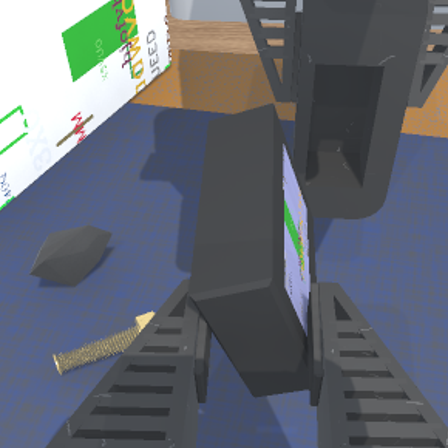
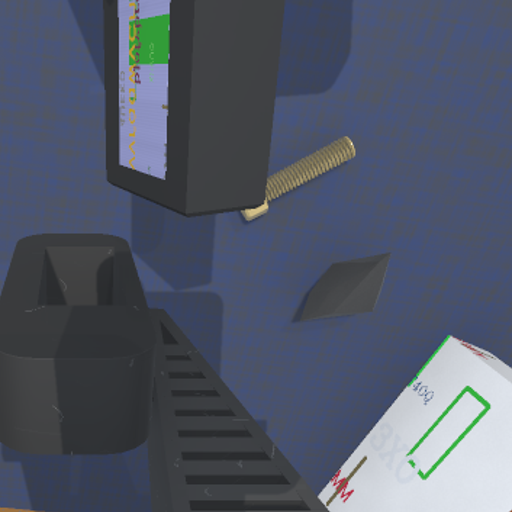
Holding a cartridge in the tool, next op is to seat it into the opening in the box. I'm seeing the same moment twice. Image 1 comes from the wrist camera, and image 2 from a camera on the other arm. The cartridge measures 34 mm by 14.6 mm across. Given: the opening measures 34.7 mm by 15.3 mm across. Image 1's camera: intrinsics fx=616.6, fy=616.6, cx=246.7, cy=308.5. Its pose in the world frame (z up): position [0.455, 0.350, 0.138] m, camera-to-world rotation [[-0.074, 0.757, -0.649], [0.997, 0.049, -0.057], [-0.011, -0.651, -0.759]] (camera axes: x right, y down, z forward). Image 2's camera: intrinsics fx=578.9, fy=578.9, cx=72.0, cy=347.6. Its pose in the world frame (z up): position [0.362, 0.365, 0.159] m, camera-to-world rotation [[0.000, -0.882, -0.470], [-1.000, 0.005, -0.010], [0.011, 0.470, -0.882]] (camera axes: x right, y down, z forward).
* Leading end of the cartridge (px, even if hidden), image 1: (264, 170)
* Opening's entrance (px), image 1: (340, 131)
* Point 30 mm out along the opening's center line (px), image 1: (343, 215)
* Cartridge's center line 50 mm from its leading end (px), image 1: (261, 346)
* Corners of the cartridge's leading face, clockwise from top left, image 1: (214, 120), (270, 105), (308, 213), (259, 225)
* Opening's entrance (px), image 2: (80, 271)
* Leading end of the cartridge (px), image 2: (176, 195)
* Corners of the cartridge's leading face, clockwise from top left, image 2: (112, 184), (167, 178), (256, 208), (187, 217)
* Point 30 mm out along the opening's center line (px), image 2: (82, 107)
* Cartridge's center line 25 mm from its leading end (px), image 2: (181, 45)
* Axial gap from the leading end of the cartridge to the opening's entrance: 15 mm
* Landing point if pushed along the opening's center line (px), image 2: (170, 269)
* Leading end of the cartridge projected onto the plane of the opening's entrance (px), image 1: (268, 133)
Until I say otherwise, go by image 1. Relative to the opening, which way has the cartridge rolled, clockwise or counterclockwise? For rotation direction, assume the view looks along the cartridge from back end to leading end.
Counterclockwise
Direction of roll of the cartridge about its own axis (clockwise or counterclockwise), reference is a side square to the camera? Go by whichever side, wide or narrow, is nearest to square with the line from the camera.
Counterclockwise
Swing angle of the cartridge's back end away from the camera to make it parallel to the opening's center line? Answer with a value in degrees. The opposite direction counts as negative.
-0.3
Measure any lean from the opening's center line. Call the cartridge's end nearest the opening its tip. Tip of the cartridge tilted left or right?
Left
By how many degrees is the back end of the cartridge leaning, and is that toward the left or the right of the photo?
2.5°, toward the right.
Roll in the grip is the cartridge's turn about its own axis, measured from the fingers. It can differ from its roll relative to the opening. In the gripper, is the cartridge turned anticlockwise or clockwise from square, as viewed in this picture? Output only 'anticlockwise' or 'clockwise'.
anticlockwise
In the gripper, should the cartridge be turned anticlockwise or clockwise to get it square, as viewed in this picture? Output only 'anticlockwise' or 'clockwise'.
clockwise
